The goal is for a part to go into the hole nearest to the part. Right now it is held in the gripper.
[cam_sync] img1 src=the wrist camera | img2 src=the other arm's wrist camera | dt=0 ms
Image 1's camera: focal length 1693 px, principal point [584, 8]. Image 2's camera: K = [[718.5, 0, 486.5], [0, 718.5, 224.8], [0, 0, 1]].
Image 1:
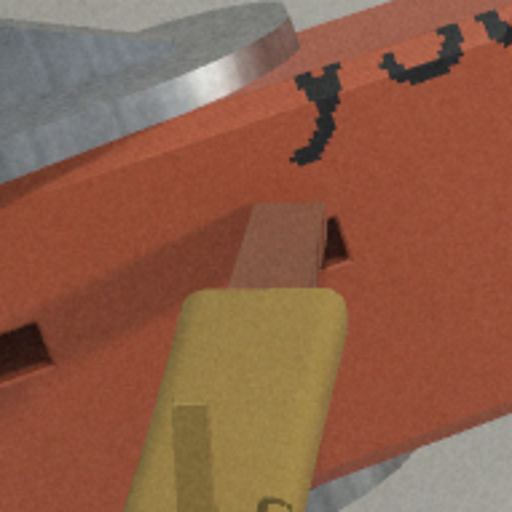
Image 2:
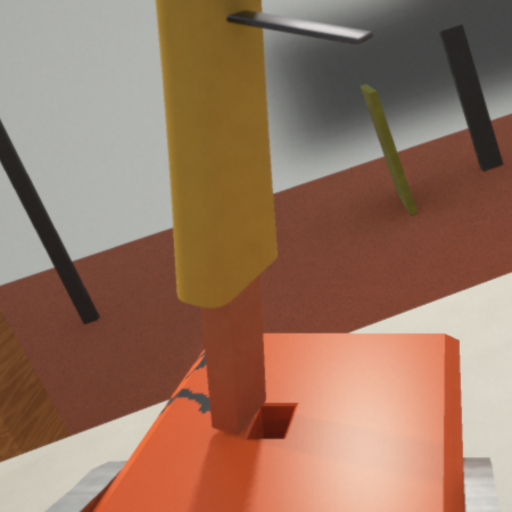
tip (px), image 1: [291, 218]
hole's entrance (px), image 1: [304, 252]
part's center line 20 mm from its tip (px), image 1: [250, 375]
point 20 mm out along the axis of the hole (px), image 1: [323, 369]
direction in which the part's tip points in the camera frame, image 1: [-0.06, -0.29, 0.96]
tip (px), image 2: [240, 415]
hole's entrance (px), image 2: [271, 420]
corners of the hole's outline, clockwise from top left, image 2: [261, 404], [295, 404], [283, 437], [245, 437]
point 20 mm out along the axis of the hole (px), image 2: [254, 190]
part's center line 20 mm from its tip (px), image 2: [225, 200]
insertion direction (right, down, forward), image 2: [-0.03, 0.95, 0.31]
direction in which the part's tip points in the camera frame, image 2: [-0.11, 0.88, 0.46]
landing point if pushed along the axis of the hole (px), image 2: [240, 420]
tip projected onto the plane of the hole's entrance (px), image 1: [291, 216]
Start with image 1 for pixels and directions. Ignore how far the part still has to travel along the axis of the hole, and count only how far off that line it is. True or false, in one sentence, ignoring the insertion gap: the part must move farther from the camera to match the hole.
True, it must move farther from the camera.
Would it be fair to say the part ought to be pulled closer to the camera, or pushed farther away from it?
pushed
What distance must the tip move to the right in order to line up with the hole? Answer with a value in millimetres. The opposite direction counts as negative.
0.5
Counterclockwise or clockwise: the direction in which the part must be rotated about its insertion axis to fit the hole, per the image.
counterclockwise
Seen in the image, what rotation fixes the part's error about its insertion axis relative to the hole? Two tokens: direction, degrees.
anticlockwise 17
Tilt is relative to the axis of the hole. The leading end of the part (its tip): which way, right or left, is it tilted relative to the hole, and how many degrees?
Right, 9°
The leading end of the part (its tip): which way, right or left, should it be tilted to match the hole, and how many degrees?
Left, 9°
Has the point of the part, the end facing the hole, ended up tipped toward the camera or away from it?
Toward the camera
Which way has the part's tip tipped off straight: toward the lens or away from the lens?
Toward the lens, by 6°.
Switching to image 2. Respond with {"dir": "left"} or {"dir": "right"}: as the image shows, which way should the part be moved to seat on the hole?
{"dir": "right"}
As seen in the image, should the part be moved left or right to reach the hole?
Right
